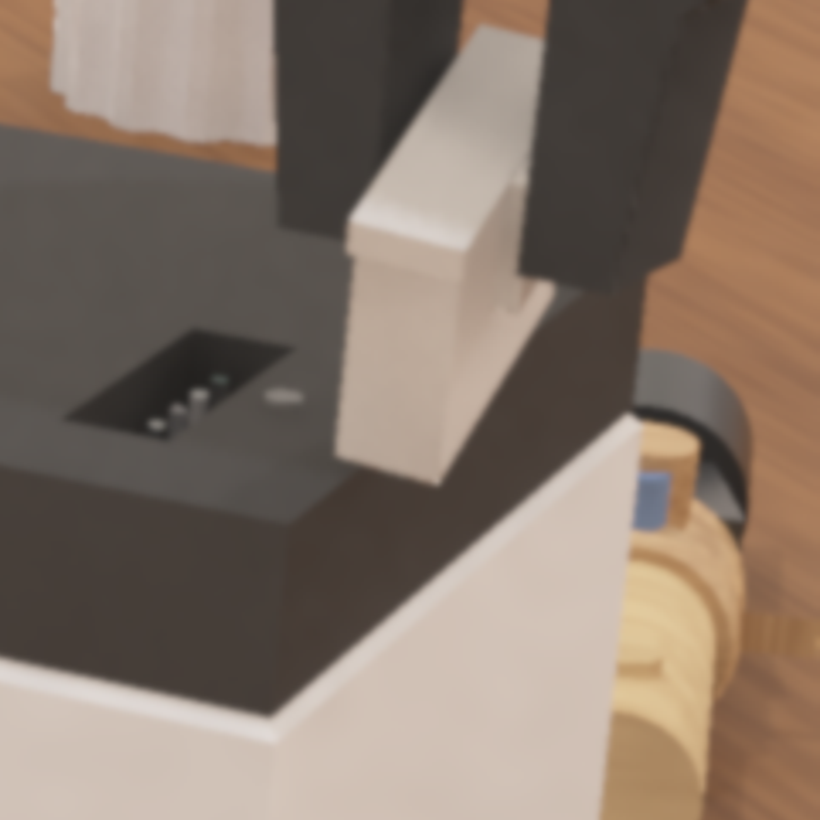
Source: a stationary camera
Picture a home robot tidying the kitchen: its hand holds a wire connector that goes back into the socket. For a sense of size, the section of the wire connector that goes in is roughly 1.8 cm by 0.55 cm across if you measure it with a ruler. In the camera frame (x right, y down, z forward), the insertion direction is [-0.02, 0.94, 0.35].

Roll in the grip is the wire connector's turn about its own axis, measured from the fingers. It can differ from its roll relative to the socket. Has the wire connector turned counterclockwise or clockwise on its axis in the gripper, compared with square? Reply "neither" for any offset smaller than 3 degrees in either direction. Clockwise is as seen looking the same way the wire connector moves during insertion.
counterclockwise

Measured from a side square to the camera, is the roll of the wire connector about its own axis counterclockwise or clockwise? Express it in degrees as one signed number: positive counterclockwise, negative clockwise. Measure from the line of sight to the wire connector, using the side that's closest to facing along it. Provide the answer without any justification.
-16

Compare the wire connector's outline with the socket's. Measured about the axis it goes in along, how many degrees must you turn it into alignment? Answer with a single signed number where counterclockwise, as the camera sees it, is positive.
-2 degrees

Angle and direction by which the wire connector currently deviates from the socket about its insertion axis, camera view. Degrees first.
2° counterclockwise

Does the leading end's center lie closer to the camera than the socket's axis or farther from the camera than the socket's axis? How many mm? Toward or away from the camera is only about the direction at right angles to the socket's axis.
closer, 4.7 mm

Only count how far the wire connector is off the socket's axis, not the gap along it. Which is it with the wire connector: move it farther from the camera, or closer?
Move it farther from the camera, 4.7 mm.

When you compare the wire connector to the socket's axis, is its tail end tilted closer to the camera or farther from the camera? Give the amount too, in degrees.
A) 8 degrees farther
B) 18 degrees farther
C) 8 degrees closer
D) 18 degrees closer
D

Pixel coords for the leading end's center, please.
[445, 378]

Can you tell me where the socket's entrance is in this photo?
[180, 383]

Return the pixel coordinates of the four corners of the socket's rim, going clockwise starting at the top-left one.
[59, 419], [192, 327], [297, 347], [168, 441]

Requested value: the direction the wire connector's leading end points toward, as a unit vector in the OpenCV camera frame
[0.04, 0.78, 0.62]

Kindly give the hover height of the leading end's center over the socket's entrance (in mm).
3.0 mm

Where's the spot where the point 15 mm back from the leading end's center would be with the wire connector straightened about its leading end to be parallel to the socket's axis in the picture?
[472, 104]

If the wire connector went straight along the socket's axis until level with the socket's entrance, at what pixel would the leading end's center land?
[439, 432]
